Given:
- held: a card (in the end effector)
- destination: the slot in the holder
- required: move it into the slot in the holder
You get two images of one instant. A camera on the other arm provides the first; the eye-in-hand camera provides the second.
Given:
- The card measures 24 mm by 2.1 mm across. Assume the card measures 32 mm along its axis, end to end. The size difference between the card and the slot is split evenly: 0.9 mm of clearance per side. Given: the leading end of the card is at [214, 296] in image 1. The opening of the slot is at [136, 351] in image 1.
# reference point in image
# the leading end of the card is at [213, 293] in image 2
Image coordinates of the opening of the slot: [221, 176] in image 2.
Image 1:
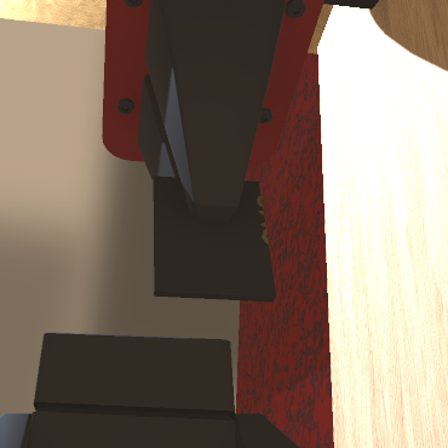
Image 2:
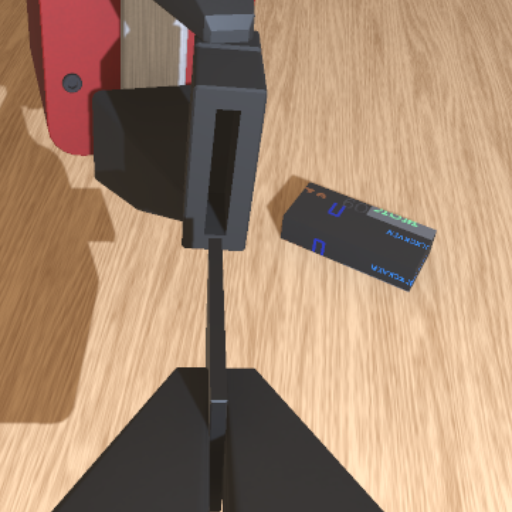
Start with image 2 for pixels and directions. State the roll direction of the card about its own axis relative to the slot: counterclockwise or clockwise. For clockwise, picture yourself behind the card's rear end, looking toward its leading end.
Counterclockwise

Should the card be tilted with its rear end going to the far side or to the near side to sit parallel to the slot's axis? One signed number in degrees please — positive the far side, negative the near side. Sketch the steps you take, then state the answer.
If it were straight, the card would be seen about 44° from end-on
It's seen about 43° from end-on
Its rear end leans 44 - 43 = 1° to the near side, so its leading end points to the far side
Final answer: 1

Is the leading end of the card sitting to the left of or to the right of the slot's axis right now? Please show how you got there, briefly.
Leading end at [213, 293], slot at [221, 176]
Gap along the axis ≈ 12.8 mm
Pushed straight in, it lands at [212, 243]
Its miss has a component of 10.1 px left
Scale that way ≈ 5.72 px/mm
Offset = 10.1 / 5.72 = 1.8 mm
Final answer: Left

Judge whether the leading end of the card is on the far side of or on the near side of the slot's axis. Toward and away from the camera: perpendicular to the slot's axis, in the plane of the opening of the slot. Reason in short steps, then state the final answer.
Image 2: leading end at [213, 293], slot at [221, 176]
Image 1: leading end at [214, 296], slot at [136, 351]
Let g be the gap along the axis, d the offset away from image 2's camera, and s the offset to the right in image 2
s ≈ -1.8 mm
In image 2 it looks 19.5 mm out along the axis: 0.58 g + 0.82 d + 0.01 s = 19.5
In image 1 it looks 11.3 mm out along the axis: 0.87 g - 0.05 d - 0.5 s = 11.3
Solving: g = 12.8 mm, d = 14.7 mm
Final answer: Far side

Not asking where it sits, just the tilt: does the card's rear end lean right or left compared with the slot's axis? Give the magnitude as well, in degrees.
0°
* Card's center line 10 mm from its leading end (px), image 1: [211, 257]
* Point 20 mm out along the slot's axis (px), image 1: [139, 265]
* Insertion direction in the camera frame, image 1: [-0.06, 0.79, -0.61]
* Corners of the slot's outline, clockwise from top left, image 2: [216, 109], [241, 110], [225, 235], [203, 234]
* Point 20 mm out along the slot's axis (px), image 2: [223, 255]
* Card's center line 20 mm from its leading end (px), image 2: [214, 388]
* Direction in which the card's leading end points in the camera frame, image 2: [-0.01, -0.58, 0.81]
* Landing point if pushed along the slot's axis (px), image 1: [217, 353]

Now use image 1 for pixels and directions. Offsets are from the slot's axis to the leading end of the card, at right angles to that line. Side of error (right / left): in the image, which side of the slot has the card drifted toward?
Right
